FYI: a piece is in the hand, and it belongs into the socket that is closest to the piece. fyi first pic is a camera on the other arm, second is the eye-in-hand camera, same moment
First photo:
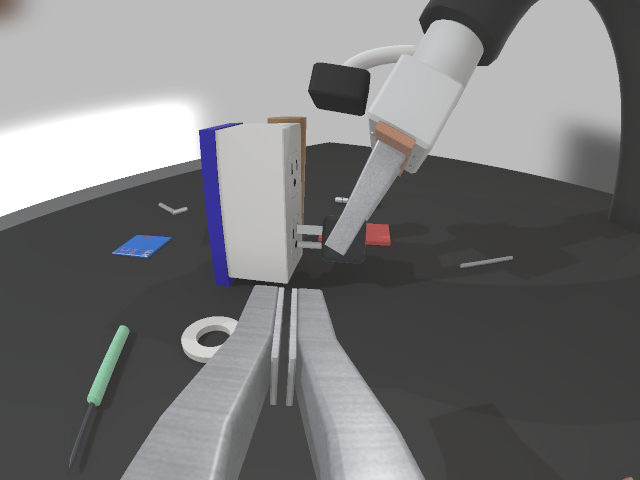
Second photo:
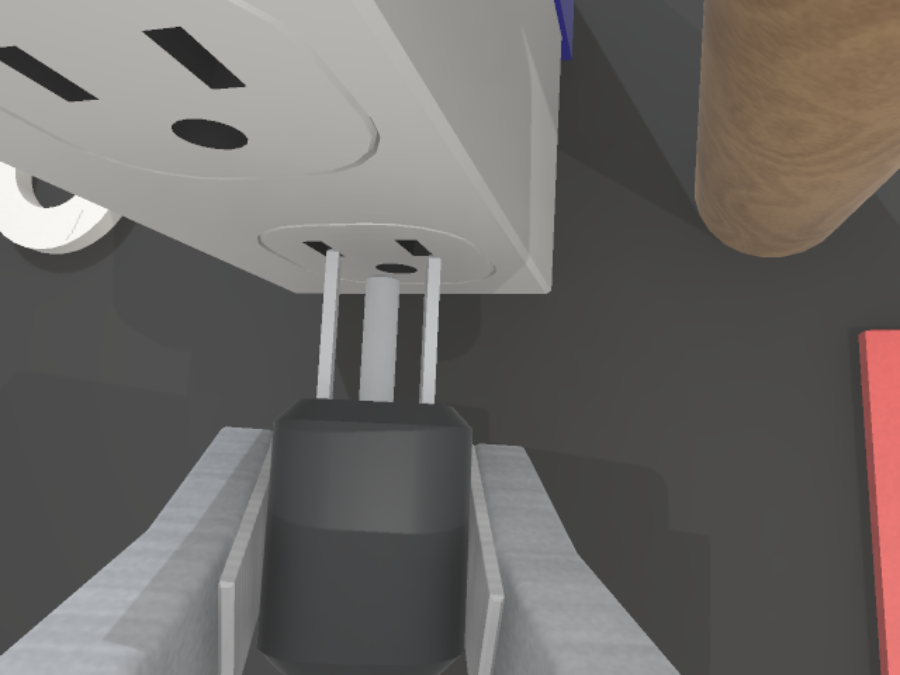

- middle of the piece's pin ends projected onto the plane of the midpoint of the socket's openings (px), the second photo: (384, 257)
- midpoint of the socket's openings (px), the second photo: (382, 258)
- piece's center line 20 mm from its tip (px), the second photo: (375, 415)
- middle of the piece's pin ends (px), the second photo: (383, 267)
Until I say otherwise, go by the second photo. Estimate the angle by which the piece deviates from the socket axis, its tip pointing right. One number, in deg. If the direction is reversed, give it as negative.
-1
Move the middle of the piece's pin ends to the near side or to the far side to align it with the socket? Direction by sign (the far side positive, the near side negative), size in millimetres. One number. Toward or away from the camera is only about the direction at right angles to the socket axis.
+1.0
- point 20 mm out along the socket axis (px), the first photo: (323, 239)
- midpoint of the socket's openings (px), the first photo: (295, 237)
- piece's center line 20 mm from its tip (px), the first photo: (325, 237)
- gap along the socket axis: 1.5 mm
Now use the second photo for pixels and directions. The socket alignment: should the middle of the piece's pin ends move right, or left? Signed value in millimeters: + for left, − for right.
+0.3
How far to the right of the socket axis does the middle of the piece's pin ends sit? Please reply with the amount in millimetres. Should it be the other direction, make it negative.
+0.3
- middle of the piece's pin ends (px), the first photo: (298, 236)
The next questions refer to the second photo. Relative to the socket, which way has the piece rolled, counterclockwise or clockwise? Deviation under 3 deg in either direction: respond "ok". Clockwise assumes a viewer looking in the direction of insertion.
clockwise
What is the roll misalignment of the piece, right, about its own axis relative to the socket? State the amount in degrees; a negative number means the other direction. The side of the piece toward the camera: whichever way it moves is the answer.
+21
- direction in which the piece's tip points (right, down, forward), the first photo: [-0.99, -0.07, 0.14]
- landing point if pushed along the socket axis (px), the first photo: (296, 235)
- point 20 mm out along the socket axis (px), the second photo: (371, 404)
